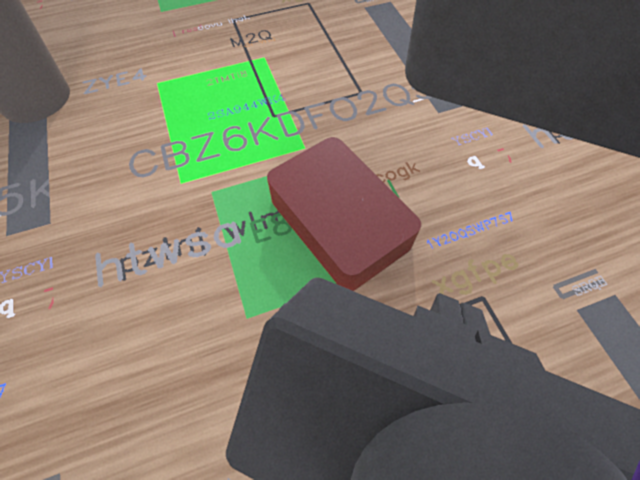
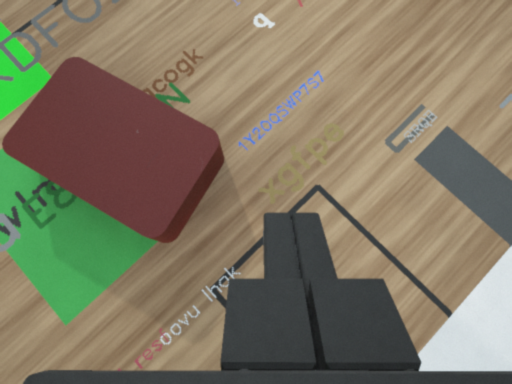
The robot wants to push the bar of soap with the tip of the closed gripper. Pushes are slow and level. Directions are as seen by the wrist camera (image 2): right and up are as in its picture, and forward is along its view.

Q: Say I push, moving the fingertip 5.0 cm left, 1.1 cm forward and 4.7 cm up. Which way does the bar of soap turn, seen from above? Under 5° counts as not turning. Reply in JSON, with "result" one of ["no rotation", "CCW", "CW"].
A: {"result": "CCW"}

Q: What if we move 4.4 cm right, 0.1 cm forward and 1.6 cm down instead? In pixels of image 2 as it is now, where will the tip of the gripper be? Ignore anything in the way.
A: [392, 263]

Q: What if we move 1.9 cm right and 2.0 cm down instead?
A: [334, 273]
